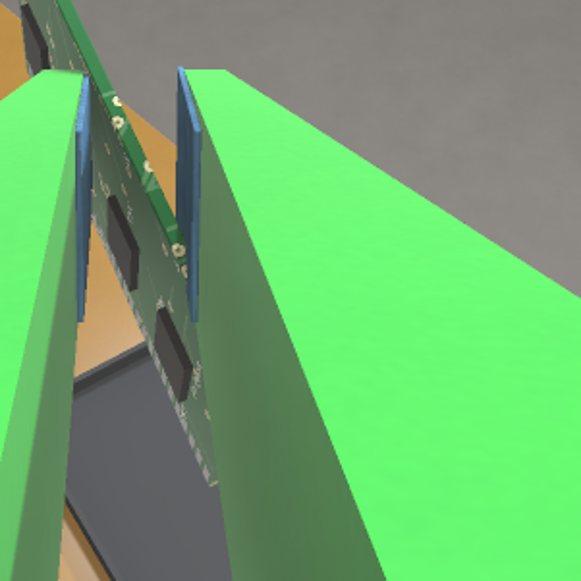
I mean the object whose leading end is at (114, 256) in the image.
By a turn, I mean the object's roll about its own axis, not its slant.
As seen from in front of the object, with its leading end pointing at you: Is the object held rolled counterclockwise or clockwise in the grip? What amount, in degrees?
22 deg clockwise
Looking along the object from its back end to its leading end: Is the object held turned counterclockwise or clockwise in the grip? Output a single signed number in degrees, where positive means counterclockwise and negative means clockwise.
22
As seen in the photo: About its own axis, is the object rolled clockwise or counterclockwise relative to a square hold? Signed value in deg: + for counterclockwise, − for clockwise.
22
